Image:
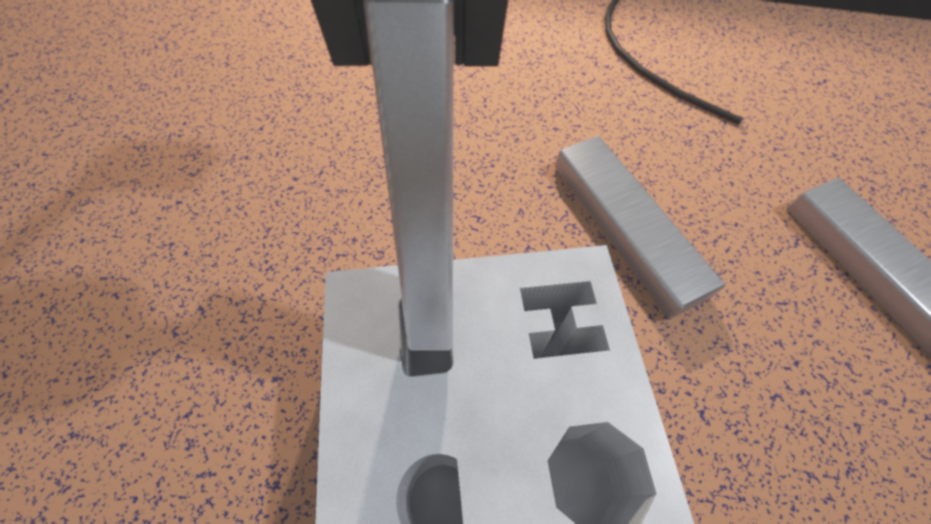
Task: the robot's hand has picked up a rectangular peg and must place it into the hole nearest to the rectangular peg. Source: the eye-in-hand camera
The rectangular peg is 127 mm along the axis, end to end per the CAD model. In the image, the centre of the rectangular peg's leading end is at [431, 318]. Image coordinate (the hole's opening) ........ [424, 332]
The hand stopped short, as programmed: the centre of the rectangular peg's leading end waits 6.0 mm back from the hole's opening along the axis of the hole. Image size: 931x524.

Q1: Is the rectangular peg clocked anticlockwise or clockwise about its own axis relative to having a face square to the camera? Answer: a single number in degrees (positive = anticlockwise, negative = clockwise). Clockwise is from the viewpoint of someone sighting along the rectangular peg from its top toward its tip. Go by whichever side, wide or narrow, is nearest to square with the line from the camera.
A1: -5

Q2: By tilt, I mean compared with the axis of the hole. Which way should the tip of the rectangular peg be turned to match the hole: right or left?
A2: Right

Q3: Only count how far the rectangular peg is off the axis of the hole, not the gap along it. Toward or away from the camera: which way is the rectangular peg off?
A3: Away from the camera

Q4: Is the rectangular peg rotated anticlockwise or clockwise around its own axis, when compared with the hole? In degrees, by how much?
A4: 6° clockwise

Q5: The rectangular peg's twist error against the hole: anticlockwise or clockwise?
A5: The twist error is clockwise.

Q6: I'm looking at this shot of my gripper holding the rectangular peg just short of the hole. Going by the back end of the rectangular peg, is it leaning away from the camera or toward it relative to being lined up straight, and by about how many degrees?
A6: Away from the camera, 15°

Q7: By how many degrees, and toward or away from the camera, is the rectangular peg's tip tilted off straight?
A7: 15 degrees, toward the camera.

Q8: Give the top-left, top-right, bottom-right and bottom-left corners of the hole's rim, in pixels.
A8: [398, 297], [445, 292], [453, 371], [401, 377]

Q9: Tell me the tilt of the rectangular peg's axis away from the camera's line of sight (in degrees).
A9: 37

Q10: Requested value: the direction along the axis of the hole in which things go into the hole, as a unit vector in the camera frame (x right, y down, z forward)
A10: [-0.01, 0.48, 0.87]

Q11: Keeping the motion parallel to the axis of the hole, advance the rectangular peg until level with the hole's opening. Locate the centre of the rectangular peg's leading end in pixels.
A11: [432, 323]

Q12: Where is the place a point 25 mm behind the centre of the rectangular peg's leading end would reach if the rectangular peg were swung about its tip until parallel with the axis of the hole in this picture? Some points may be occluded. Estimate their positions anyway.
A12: [428, 294]

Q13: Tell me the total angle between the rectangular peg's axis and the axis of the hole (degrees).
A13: 16
